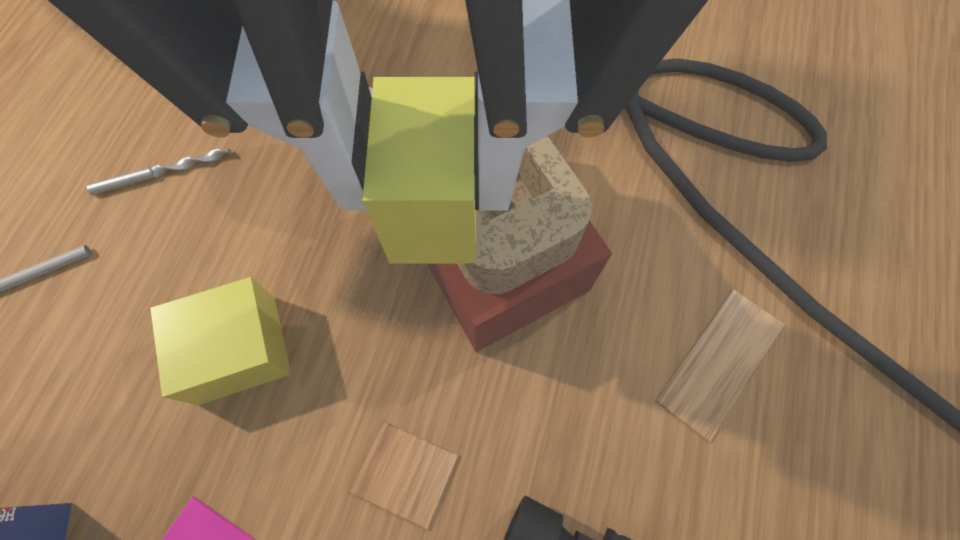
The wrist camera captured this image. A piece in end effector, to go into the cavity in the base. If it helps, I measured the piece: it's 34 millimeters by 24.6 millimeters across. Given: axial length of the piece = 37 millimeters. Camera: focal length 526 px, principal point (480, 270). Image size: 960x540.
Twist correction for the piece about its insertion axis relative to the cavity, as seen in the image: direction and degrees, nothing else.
counterclockwise 29°

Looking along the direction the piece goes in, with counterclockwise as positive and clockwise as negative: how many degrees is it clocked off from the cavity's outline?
-29°

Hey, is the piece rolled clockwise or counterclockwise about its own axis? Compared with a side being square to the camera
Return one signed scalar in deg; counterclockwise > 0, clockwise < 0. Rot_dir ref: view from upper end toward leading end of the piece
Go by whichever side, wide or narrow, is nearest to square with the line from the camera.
-10

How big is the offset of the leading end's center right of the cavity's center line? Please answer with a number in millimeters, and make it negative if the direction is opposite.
-19

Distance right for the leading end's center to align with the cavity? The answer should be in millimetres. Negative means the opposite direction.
+19

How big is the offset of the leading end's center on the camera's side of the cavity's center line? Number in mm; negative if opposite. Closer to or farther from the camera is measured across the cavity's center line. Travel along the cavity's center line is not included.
+20

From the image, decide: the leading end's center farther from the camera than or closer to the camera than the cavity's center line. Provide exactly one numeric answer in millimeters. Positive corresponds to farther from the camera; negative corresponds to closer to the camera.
-20

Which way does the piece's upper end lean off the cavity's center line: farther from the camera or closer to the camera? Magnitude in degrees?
0°
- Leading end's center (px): (434, 210)
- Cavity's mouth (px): (493, 163)
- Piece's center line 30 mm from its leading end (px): (424, 152)
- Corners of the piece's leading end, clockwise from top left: (396, 161), (475, 161), (475, 263), (389, 263)
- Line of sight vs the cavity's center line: 33°
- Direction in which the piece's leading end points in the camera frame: [0.00, 0.36, 0.93]
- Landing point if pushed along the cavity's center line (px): (436, 221)
